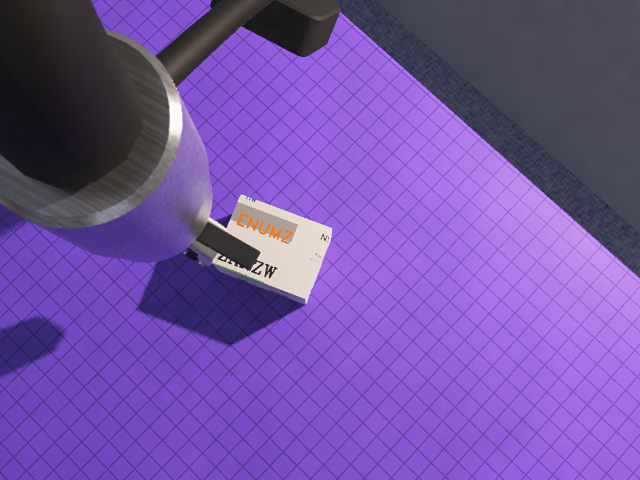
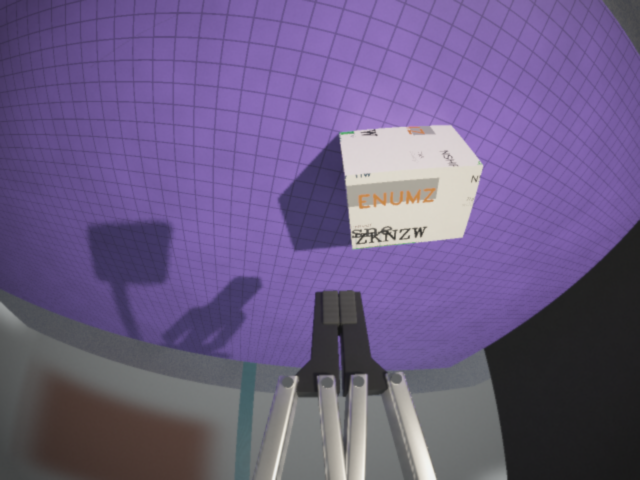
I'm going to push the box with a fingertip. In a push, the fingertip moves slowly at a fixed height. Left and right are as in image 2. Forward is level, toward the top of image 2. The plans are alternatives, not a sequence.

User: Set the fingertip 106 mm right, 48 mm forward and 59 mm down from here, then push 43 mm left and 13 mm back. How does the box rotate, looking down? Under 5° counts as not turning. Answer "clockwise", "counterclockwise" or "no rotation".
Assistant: no rotation

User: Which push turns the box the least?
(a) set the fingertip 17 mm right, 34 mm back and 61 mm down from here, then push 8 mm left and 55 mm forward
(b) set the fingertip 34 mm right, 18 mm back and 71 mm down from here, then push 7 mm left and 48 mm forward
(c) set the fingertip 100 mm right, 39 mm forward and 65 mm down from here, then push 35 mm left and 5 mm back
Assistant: (c)

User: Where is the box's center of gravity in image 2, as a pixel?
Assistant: [404, 184]
